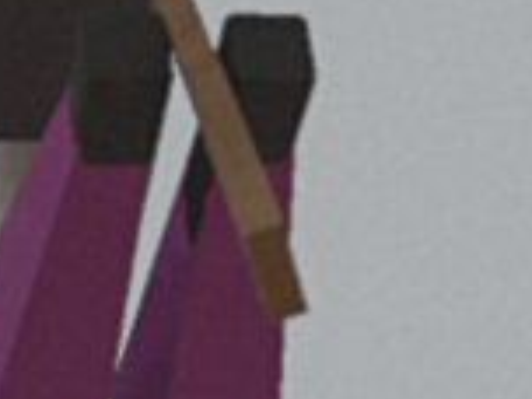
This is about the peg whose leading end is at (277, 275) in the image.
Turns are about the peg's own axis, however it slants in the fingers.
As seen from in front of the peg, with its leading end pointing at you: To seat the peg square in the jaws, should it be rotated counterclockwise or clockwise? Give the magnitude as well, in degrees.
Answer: 19.3° clockwise
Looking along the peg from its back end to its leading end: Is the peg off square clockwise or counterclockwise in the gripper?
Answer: clockwise
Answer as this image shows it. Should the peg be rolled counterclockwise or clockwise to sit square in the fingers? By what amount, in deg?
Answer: 19.3° clockwise
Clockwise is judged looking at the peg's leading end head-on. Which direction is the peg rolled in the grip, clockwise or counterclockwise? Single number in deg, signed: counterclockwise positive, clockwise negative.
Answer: +19.3
